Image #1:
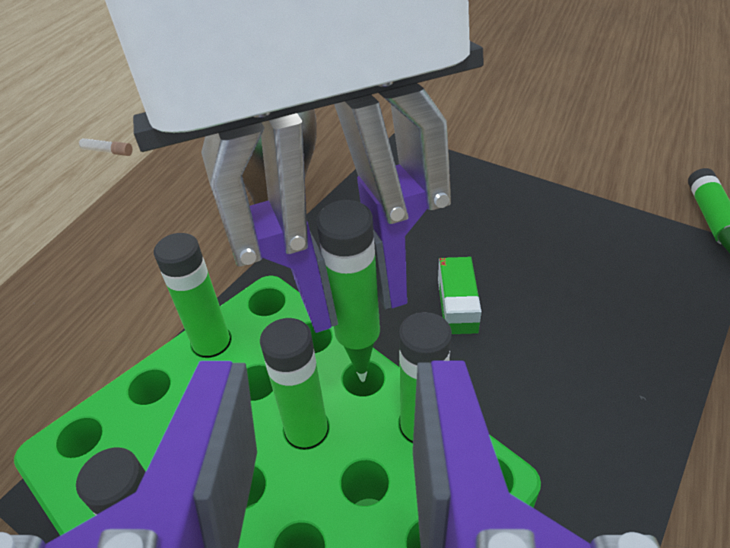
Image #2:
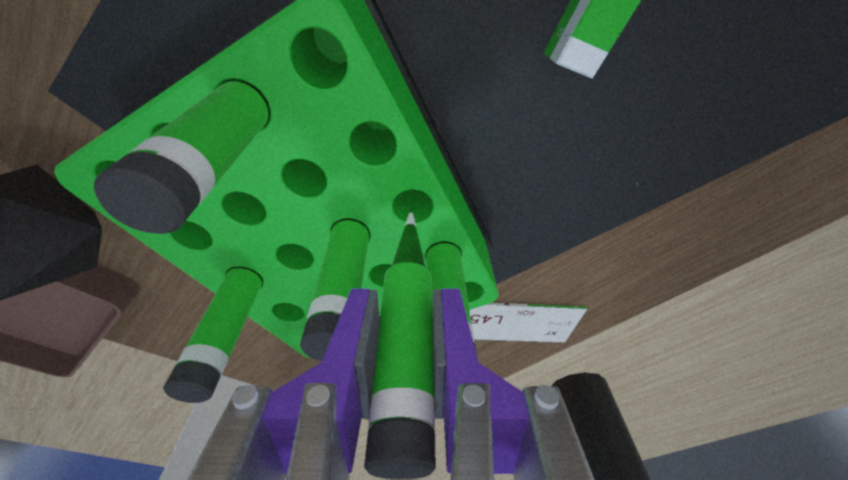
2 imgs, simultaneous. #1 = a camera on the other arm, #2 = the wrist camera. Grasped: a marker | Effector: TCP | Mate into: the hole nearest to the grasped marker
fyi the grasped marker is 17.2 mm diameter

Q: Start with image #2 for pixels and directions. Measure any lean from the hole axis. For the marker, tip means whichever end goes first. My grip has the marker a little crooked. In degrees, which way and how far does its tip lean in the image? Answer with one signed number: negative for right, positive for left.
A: -2°
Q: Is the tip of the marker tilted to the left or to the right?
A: The tip is tilted to the right.
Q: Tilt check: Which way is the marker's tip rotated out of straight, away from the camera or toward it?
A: The tip is rotated 3° toward the camera.
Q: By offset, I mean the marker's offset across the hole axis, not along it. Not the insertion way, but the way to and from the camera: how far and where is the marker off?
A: 2 mm too far from the camera
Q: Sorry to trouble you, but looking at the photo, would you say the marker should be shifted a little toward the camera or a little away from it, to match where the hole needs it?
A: toward
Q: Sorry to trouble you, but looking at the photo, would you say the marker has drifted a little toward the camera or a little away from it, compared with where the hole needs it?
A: away
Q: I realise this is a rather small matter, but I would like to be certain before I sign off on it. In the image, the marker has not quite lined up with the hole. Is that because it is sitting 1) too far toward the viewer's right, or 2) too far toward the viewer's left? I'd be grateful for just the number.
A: 2
